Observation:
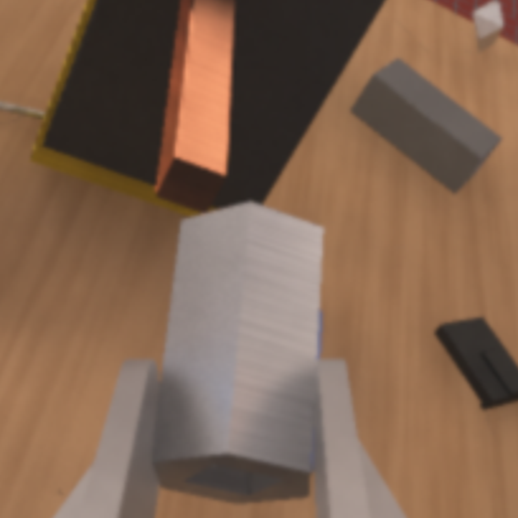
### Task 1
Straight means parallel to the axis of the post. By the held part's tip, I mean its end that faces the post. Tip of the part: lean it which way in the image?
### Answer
Left
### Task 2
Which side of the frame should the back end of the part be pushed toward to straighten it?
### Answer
Right
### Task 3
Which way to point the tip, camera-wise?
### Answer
Away from the camera.
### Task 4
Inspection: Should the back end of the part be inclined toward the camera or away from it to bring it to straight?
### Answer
The back end should be inclined 18° toward the camera.
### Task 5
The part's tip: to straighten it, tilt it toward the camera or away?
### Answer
Away, by 18°.
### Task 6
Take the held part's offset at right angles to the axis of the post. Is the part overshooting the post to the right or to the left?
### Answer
right
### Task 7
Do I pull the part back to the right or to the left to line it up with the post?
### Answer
left
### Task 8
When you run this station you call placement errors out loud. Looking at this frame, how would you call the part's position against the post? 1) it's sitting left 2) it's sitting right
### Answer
2
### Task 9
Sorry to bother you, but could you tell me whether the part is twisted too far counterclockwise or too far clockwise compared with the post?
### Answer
Clockwise
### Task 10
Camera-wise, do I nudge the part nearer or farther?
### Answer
farther
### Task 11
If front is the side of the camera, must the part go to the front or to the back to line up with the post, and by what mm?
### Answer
To the back, 9.7 mm.
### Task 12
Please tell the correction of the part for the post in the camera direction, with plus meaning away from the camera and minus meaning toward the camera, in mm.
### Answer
+9.7 mm
